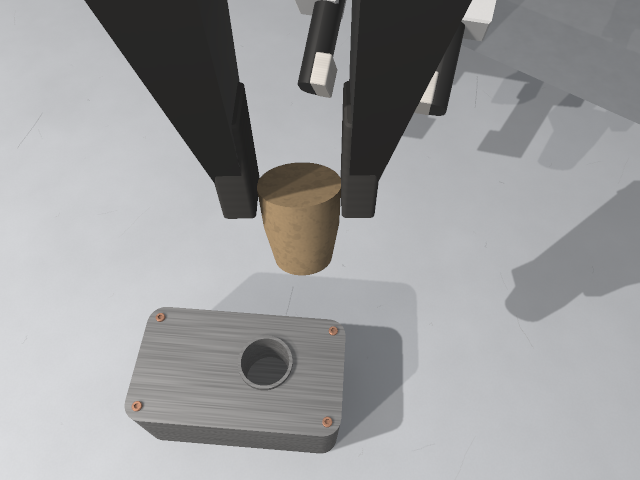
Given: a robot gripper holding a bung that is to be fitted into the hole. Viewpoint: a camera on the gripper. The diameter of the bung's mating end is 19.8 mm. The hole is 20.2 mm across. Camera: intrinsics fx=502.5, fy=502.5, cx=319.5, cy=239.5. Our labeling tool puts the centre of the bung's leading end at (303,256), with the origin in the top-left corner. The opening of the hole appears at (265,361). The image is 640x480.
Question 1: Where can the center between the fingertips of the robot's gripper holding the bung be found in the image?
(299,197)
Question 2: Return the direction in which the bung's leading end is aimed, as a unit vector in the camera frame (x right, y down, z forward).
[0.03, 0.79, 0.62]
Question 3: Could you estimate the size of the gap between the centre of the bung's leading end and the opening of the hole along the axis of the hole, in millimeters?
85 mm
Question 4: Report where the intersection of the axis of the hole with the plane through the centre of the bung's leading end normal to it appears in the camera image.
(242,258)
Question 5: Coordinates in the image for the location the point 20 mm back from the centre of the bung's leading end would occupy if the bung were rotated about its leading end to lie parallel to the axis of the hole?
(302,214)
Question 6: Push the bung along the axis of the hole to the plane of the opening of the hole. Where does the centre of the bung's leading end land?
(305,359)
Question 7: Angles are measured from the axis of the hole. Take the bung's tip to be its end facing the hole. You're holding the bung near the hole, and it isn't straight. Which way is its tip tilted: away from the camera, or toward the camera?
toward
